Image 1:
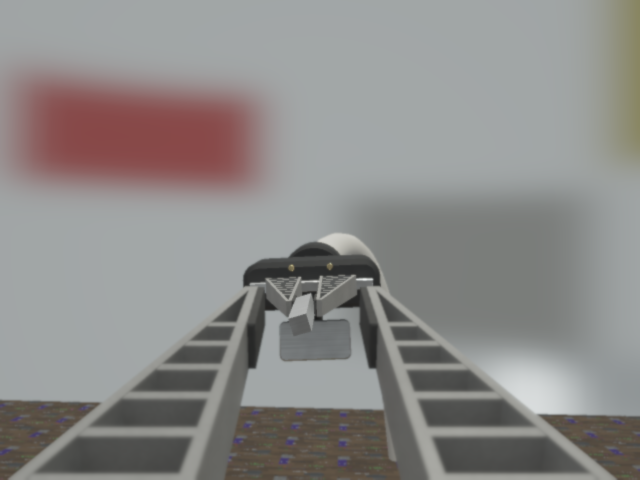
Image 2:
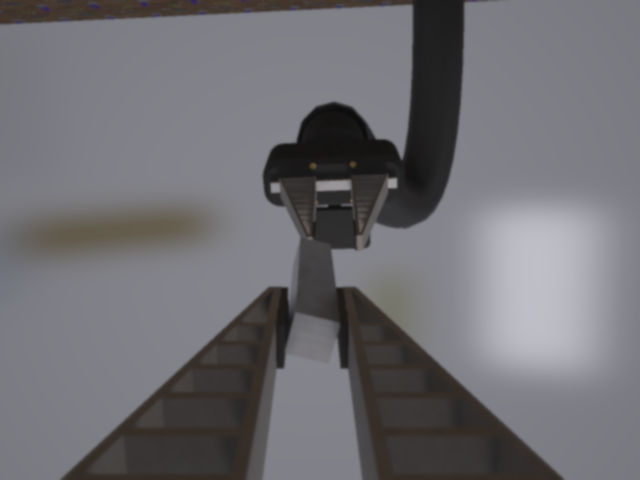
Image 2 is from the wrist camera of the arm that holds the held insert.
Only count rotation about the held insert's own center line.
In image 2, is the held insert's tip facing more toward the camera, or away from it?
Away
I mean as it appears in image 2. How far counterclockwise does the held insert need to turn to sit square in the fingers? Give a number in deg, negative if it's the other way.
14
